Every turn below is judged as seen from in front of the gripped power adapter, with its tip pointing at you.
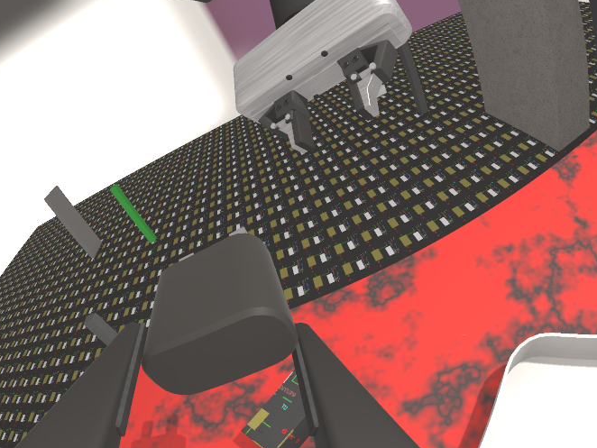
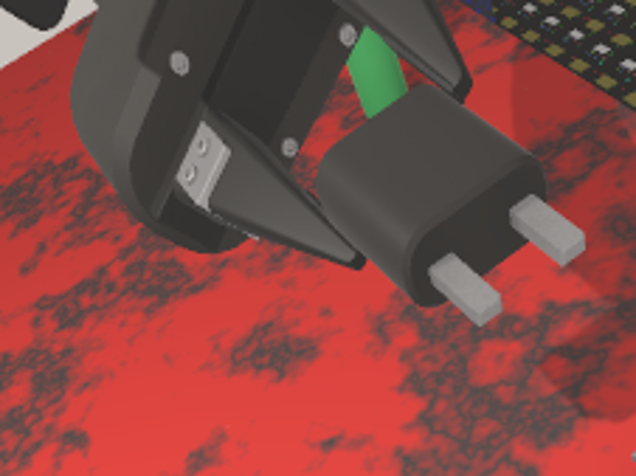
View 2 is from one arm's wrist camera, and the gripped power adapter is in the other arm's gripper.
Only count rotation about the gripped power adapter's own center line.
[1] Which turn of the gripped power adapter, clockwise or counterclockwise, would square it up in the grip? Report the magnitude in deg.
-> 29° counterclockwise
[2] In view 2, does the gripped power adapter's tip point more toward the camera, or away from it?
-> Toward
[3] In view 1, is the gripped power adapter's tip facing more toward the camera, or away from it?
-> Away
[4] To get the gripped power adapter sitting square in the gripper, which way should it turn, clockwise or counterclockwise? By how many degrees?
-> 29° counterclockwise
